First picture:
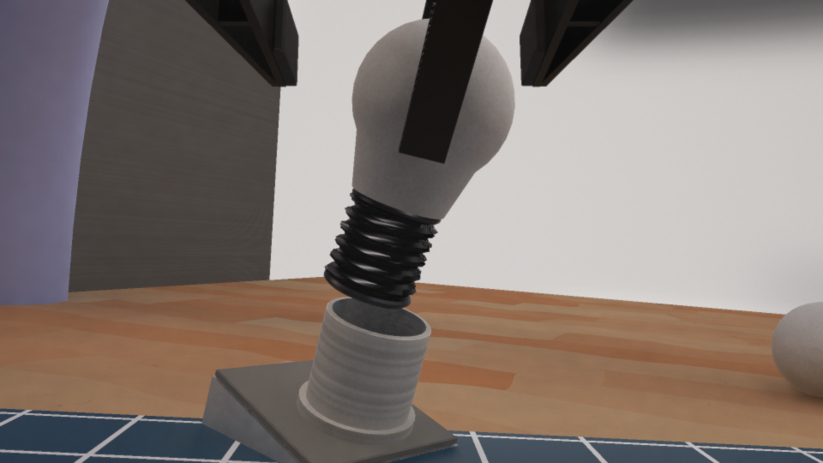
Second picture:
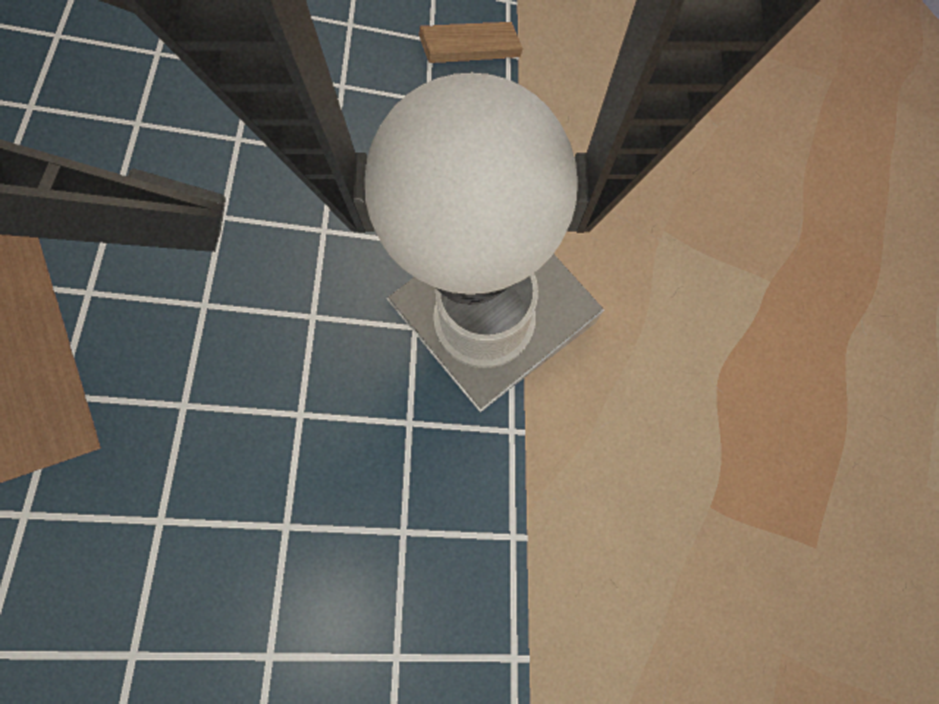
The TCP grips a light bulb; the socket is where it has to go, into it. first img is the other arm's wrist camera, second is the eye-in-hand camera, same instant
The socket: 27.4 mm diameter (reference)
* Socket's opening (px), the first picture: (379, 316)
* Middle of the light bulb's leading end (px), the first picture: (366, 289)
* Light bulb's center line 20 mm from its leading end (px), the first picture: (390, 222)
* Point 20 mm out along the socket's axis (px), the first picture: (396, 249)
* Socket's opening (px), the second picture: (486, 290)
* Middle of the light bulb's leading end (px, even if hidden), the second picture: (470, 262)
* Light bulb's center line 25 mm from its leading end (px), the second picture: (470, 233)
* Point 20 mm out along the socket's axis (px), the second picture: (488, 265)
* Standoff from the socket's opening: 8.2 mm
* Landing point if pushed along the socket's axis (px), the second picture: (470, 272)
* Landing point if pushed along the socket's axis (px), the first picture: (359, 317)
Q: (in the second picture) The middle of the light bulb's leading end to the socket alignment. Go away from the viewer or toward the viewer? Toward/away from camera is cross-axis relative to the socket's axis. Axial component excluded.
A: Toward
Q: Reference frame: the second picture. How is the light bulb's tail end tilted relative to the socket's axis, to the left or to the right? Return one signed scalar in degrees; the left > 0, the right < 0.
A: -0.4
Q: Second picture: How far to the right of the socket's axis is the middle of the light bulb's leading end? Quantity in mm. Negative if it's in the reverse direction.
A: -5.0
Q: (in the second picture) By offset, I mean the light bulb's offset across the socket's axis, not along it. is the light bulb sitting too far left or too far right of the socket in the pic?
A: too far left
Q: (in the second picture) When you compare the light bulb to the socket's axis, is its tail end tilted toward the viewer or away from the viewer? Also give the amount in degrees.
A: 5.5° toward
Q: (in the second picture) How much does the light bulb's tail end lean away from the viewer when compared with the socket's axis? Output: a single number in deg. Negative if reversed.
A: -5.5
